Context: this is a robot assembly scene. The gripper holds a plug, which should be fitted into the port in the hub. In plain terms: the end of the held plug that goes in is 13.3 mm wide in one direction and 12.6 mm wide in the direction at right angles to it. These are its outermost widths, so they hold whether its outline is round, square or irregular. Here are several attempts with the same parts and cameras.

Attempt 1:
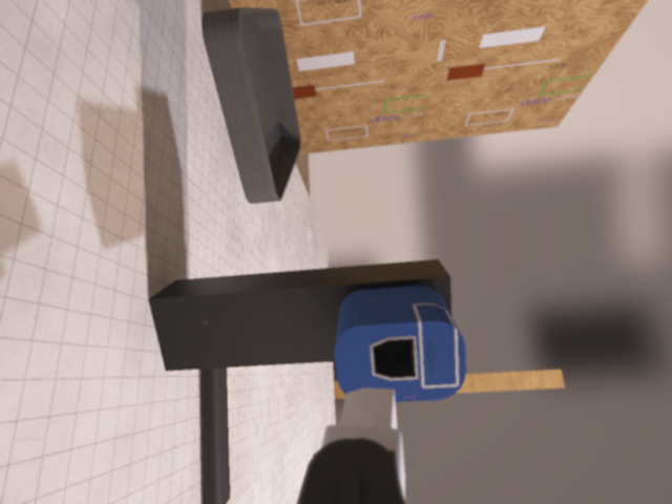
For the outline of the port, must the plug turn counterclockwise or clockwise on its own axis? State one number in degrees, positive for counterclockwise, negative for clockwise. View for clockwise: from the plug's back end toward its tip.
0

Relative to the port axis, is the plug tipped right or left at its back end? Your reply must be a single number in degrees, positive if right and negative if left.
-8
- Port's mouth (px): (394, 359)

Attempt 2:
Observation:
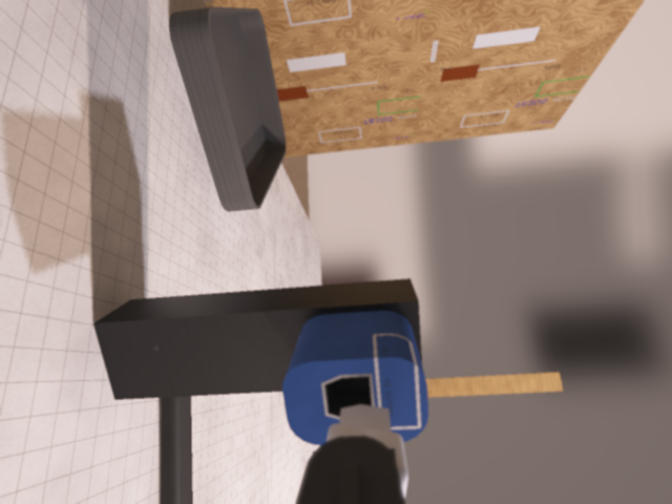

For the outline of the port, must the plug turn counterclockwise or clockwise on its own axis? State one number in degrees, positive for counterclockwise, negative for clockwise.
12

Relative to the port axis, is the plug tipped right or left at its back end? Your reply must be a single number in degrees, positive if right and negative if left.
-1

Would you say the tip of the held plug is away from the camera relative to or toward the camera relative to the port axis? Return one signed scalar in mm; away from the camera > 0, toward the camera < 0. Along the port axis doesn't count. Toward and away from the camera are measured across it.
3.1
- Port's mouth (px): (348, 398)

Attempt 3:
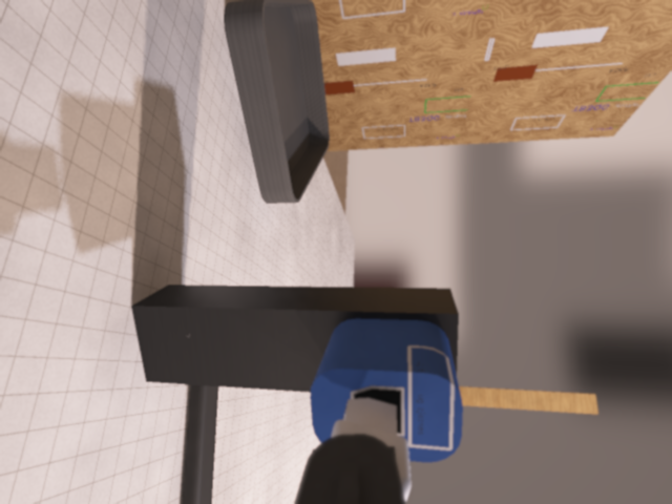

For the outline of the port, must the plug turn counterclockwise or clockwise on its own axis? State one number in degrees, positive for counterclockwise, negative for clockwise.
15

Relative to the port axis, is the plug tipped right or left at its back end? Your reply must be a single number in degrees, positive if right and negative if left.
2

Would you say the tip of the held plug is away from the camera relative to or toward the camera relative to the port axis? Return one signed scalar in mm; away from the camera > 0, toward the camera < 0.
0.5
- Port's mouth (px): (377, 410)

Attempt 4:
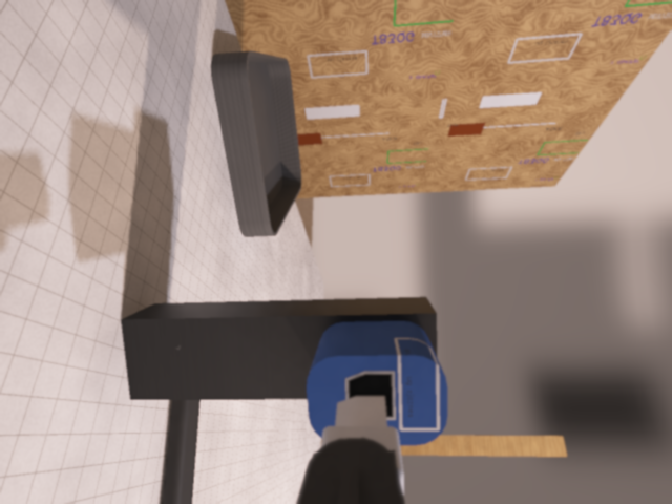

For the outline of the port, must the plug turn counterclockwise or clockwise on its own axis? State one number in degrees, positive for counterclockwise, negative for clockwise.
1

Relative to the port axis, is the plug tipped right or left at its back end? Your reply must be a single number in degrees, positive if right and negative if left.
1

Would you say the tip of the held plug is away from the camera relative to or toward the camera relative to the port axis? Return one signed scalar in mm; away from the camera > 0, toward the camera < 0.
0.1
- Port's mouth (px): (370, 395)

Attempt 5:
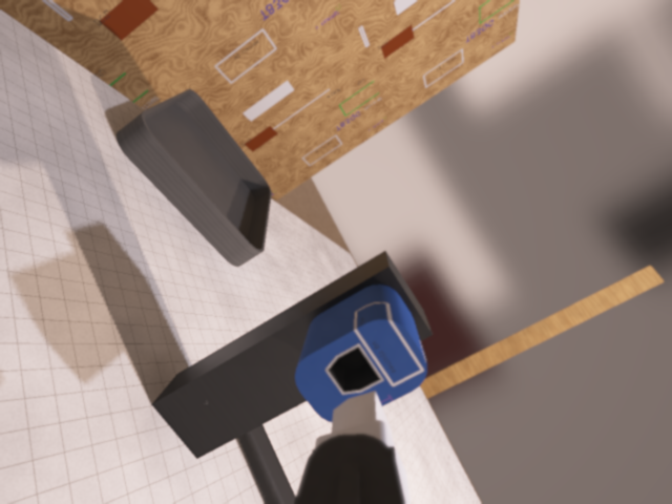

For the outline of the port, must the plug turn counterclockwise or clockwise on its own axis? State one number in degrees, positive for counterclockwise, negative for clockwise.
11

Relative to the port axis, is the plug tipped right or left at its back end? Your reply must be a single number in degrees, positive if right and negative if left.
0

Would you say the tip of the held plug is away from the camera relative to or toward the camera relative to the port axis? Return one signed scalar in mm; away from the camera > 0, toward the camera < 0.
-0.5
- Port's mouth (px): (352, 372)

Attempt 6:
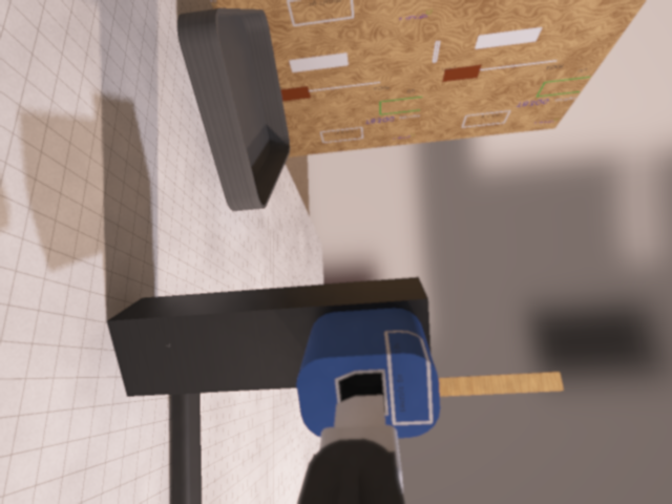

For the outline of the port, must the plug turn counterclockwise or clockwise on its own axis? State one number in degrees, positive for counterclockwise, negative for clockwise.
0

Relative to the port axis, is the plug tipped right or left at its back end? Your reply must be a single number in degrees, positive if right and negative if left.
0

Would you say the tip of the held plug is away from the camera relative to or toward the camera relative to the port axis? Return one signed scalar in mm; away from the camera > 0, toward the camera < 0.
0.0
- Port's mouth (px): (361, 393)

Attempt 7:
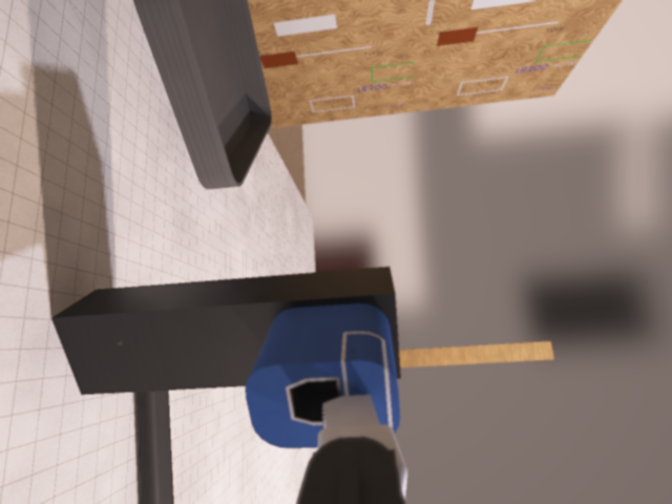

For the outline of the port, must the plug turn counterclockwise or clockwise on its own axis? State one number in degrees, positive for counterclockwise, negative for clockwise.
8

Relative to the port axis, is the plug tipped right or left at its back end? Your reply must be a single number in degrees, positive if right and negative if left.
10

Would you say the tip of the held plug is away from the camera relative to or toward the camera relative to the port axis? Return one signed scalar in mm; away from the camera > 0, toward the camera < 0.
2.2
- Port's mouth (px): (315, 402)

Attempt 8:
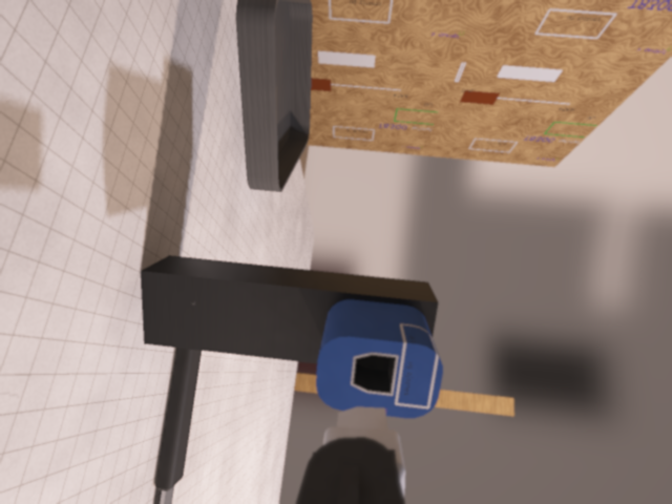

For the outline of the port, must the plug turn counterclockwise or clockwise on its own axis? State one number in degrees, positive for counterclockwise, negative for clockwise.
-4

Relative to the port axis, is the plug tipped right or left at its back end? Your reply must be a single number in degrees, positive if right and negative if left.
1

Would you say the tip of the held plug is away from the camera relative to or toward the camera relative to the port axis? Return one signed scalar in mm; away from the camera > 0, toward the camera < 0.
0.8
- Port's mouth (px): (373, 373)
